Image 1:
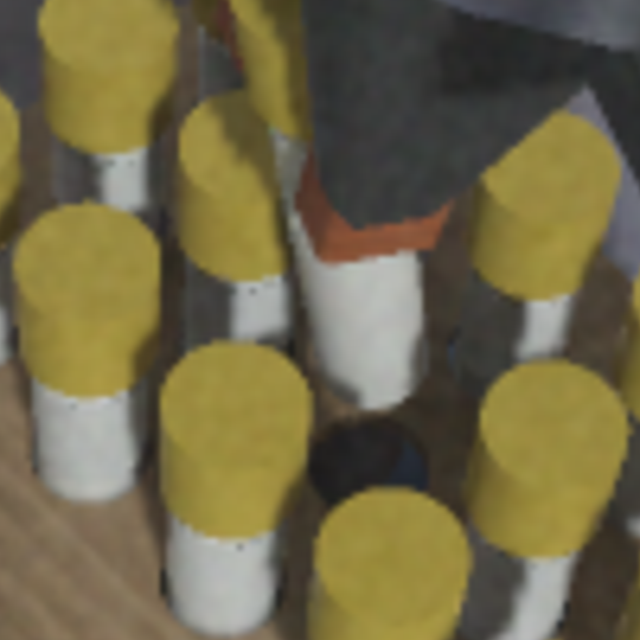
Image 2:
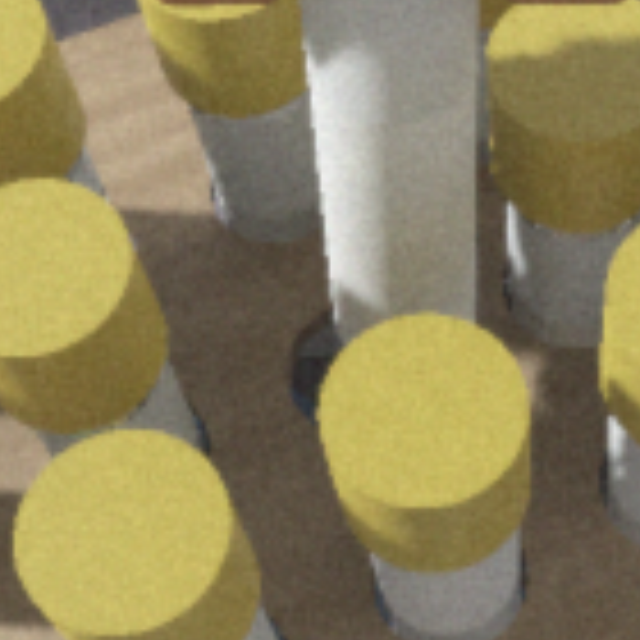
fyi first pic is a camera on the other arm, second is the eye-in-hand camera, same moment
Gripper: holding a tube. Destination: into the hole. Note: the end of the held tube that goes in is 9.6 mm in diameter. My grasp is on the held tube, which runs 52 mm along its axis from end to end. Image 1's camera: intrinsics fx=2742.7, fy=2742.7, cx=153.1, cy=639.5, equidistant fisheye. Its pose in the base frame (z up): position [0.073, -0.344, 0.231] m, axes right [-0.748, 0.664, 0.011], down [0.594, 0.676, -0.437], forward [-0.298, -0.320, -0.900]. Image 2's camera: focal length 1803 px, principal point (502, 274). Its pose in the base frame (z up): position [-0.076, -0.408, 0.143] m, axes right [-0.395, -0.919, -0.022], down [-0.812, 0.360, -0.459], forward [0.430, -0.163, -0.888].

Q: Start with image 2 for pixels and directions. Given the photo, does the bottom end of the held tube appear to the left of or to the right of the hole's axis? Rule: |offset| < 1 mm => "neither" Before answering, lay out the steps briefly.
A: Lower end at (405, 322), hole at (359, 367)
Gap along the axis ≈ 9.9 mm
Pushed straight in, it lands at (415, 381)
Its miss has a component of 52.3 px right
Scale that way ≈ 13.79 px/mm
Offset = 52.3 / 13.79 = 3.8 mm
So: right
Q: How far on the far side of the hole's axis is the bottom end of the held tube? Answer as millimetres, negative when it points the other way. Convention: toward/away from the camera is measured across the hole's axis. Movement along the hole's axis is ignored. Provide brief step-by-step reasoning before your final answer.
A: Image 2: lower end at (405, 322), hole at (359, 367)
Image 1: lower end at (373, 364), hole at (368, 465)
Let g be the gap along the axis, d the offset away from image 2's camera, and s the offset to the right in image 2
s ≈ 3.8 mm
In image 2 it looks 2.3 mm out along the axis: 0.42 g + 0.91 d - 0.03 s = 2.3
In image 1 it looks 8.6 mm out along the axis: 0.5 g - 0.56 d + 0.66 s = 8.6
Solving: g = 10.0 mm, d = -2.0 mm
So: -2.0
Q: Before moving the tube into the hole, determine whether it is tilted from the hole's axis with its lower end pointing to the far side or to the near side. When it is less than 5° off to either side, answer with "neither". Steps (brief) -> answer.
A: Lower end at (405, 322)
20 mm back along its center line: (396, 126)
If it were straight, that would be at (381, 171)
The difference has a component of 43.6 px to the far side
At about 14.66 px/mm, that's 43.6 / 14.66 = 3.0 mm
Its upper end leans asin(3.0 / 20) = 9° that way, so its lower end points to the near side
So: near side
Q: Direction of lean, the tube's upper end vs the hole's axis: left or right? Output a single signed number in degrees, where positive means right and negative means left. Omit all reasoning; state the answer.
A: 4
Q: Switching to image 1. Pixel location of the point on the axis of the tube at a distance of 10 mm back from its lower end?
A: (363, 302)
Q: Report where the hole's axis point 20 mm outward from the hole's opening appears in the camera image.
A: (388, 344)
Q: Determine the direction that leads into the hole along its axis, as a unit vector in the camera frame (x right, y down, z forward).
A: [-0.01, 0.44, 0.90]
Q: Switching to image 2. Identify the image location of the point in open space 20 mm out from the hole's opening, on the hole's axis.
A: (330, 236)
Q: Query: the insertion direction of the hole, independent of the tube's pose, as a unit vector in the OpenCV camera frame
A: [0.02, 0.46, 0.89]
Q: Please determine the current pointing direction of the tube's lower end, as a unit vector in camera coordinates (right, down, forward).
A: [-0.01, 0.59, 0.80]
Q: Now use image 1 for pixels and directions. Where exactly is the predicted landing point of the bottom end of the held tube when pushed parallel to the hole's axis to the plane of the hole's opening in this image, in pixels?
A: (364, 423)
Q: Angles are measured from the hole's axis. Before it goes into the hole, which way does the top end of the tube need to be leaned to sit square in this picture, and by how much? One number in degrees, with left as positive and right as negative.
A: -9°
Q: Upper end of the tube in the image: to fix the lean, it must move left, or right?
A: right
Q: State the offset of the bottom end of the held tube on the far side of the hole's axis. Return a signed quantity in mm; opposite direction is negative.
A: 4.2
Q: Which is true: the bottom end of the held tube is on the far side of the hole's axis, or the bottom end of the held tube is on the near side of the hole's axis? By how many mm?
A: 4.2 mm to the far side
